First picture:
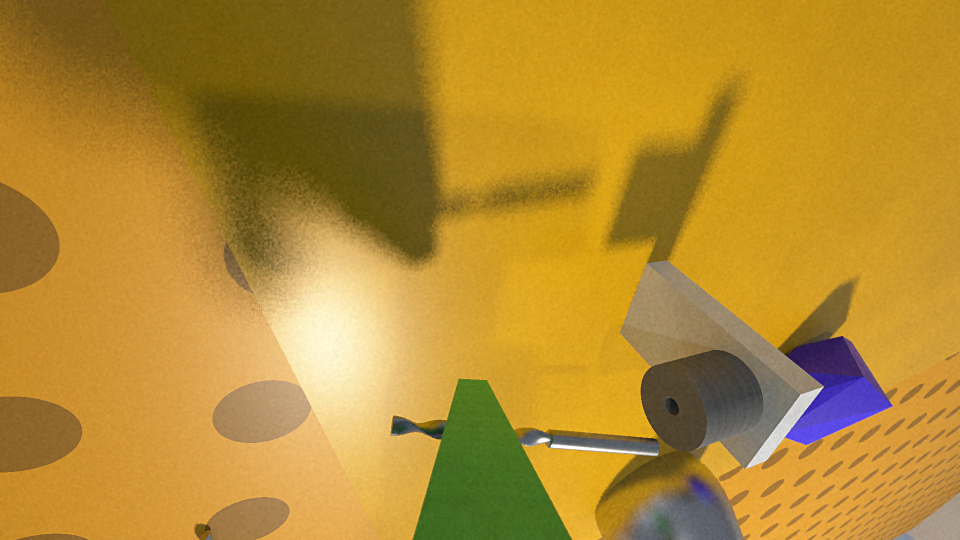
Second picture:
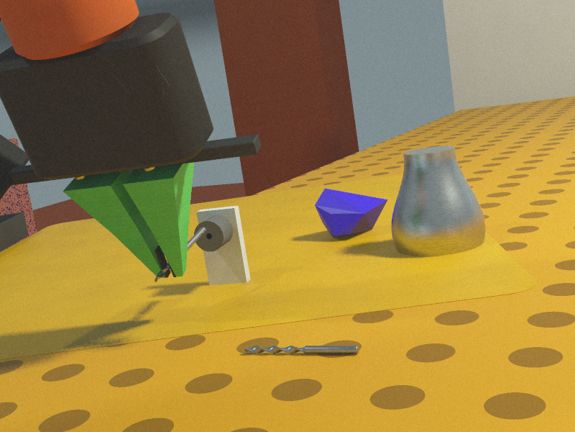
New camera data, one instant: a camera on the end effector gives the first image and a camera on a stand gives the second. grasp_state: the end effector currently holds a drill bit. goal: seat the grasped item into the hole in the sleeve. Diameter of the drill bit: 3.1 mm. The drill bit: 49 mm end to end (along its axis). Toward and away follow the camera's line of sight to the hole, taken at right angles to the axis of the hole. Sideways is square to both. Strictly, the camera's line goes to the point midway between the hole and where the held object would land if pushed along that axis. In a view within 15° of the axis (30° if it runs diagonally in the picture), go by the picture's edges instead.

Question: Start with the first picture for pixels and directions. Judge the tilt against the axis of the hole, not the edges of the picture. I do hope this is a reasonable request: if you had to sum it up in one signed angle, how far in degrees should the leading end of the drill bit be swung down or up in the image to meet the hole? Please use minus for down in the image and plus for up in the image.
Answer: +18°
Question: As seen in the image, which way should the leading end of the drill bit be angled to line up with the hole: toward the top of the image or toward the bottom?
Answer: top
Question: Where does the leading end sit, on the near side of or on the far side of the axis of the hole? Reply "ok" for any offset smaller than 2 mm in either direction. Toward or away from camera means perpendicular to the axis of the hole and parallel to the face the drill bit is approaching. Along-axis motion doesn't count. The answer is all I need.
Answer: ok
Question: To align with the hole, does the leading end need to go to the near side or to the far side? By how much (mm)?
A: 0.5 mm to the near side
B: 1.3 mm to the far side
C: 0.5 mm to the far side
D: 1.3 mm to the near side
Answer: B
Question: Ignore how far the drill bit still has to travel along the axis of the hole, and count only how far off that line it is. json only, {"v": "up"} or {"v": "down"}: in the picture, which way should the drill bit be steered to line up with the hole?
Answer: {"v": "up"}
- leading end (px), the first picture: (655, 447)
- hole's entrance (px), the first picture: (670, 407)
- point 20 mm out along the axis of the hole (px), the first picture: (588, 432)
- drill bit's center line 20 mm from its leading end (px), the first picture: (558, 439)
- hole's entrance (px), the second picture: (208, 236)
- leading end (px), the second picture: (203, 229)
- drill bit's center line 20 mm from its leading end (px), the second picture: (185, 248)
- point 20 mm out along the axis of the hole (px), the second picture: (194, 245)
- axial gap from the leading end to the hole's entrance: 8.2 mm
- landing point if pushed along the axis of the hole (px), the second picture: (209, 225)
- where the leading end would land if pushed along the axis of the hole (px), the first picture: (688, 435)
